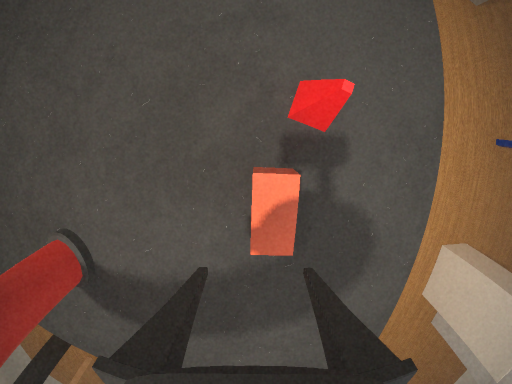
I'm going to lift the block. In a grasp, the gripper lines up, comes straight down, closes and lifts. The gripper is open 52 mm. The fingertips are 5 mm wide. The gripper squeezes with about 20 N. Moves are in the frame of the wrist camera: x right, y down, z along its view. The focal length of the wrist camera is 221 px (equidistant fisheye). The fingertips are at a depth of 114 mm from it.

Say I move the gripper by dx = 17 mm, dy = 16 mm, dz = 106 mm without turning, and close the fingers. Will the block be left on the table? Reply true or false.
true

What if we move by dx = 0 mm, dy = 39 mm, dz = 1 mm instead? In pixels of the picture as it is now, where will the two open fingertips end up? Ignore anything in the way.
(212, 327) and (298, 328)

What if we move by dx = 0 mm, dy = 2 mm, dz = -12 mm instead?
(203, 281) and (308, 281)

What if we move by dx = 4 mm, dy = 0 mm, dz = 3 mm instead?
(216, 268) and (309, 268)

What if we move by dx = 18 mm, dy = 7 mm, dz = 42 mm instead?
(244, 259) and (314, 258)
